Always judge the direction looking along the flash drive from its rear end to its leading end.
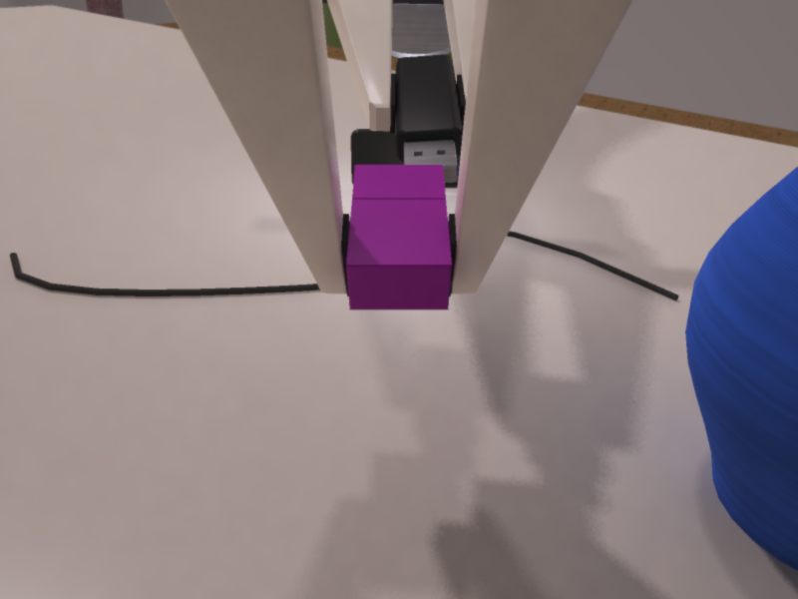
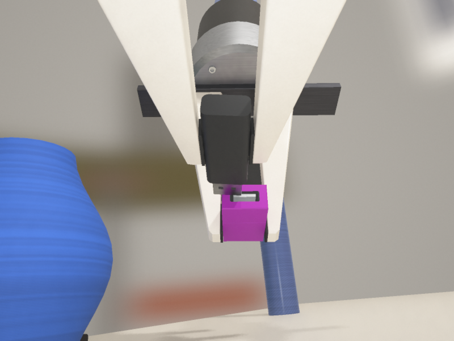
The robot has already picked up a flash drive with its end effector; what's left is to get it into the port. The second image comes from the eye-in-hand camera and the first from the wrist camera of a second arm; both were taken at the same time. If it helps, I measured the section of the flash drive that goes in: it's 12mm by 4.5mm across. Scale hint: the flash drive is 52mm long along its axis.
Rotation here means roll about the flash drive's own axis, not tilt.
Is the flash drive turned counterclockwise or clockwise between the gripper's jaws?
Clockwise

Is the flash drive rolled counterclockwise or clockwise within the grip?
Clockwise

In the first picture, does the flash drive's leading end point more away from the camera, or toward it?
Toward
